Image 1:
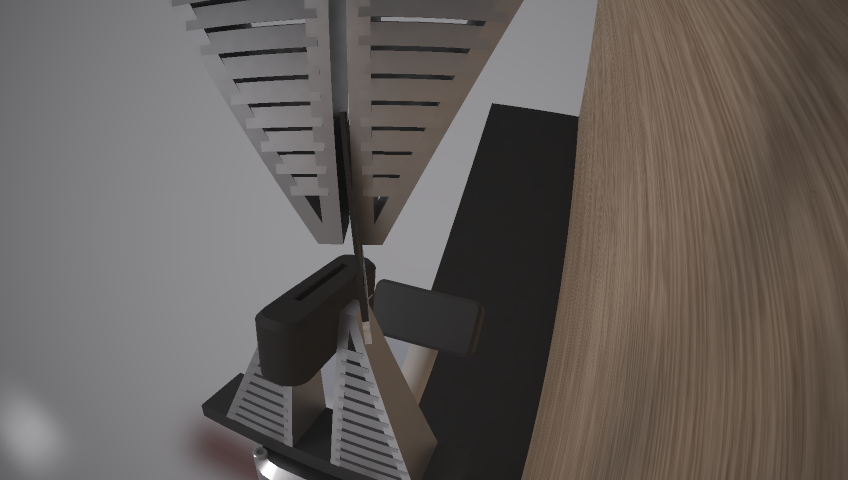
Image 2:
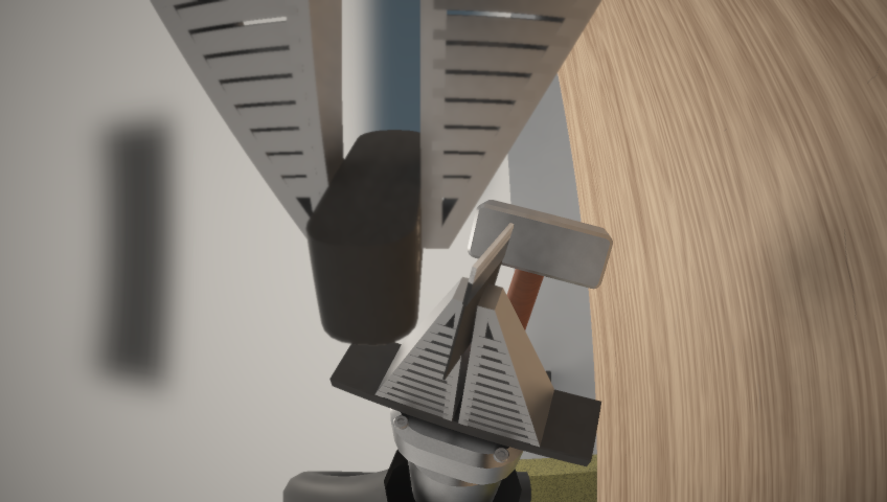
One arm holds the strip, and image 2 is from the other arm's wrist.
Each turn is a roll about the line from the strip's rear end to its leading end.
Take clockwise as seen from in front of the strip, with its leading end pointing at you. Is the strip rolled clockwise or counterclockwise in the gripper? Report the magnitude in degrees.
Clockwise, 7 degrees

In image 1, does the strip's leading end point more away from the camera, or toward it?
Away

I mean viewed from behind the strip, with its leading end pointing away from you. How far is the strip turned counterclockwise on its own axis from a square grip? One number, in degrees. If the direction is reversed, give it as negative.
+7
